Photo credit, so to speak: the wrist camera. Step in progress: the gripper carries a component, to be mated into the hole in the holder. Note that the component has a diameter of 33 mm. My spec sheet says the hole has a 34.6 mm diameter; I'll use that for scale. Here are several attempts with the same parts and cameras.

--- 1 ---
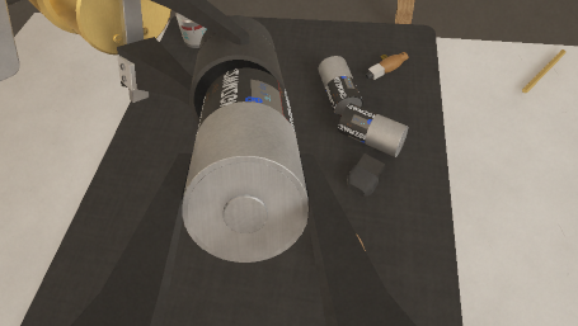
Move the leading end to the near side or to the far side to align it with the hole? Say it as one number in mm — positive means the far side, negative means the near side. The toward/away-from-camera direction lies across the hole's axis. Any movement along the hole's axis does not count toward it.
0
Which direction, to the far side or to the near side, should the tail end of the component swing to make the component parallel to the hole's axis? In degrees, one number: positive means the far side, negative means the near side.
1

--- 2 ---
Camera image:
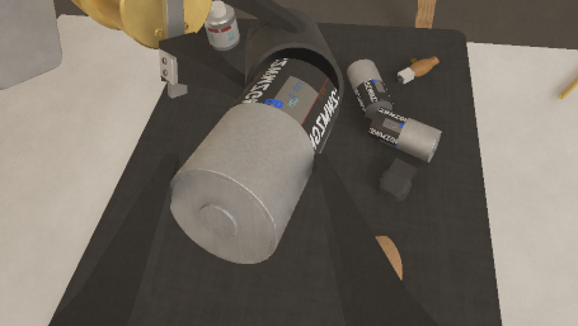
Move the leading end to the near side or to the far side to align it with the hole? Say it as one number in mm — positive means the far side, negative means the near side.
0
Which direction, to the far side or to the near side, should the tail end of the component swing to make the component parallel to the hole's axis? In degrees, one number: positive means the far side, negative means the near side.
-4

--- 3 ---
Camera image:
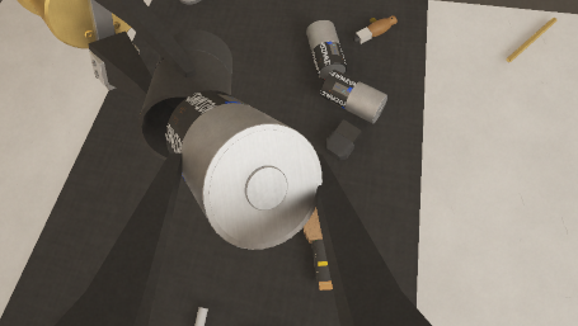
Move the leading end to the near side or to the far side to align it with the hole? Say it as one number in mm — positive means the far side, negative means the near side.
13
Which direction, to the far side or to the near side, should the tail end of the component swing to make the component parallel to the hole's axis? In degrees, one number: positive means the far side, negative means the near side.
29

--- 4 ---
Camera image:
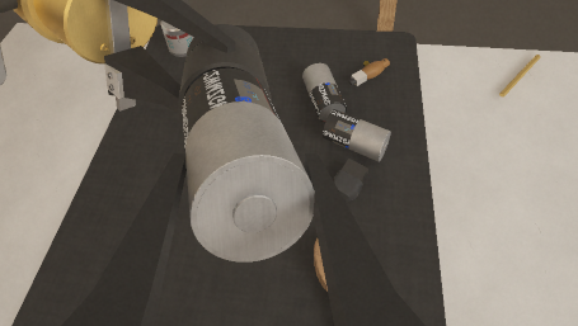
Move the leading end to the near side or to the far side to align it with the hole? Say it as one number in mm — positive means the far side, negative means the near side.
5
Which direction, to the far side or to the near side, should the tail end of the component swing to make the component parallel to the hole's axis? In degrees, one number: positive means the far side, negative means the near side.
0

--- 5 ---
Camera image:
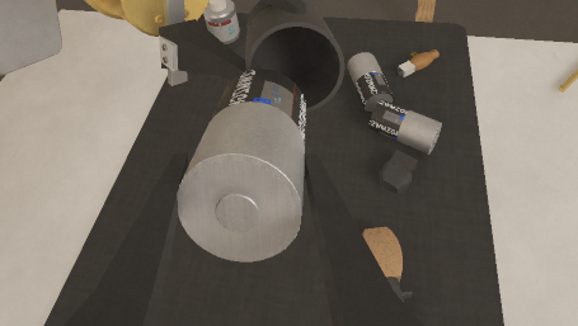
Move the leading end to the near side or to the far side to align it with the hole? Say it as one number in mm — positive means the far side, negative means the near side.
-12
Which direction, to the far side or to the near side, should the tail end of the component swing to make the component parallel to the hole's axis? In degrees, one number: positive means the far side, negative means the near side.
2

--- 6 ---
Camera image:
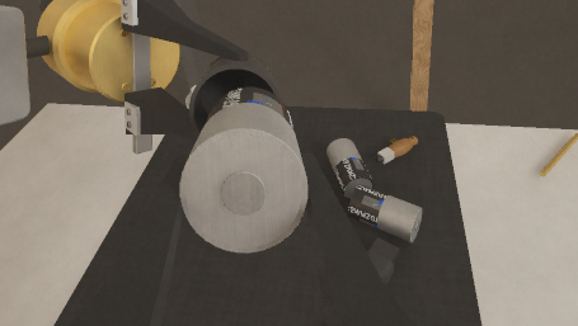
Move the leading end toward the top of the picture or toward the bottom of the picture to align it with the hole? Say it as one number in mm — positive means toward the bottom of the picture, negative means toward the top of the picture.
-5
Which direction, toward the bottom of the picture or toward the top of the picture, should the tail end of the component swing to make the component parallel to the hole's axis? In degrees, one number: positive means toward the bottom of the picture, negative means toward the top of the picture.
0

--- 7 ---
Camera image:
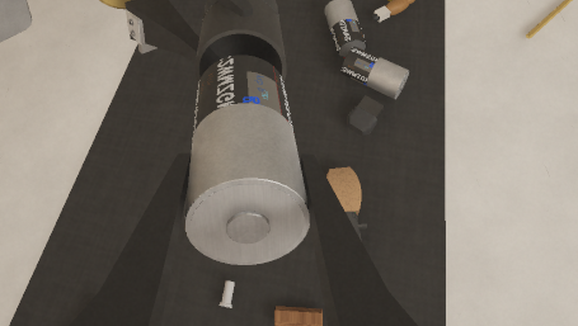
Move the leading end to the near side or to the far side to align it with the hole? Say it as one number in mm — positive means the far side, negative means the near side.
2
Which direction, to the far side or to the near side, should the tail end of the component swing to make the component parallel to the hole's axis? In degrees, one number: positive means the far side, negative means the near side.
0

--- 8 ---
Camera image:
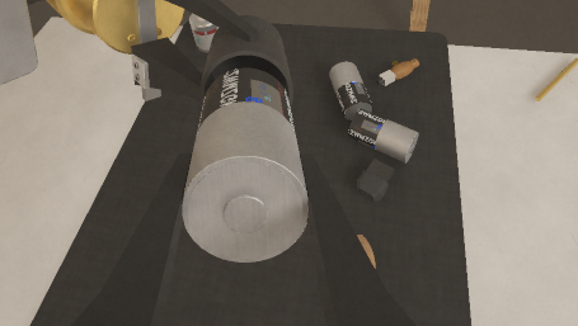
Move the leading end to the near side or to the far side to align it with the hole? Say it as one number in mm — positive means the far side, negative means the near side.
0
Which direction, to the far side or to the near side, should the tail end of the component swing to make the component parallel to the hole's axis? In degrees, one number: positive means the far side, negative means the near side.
0
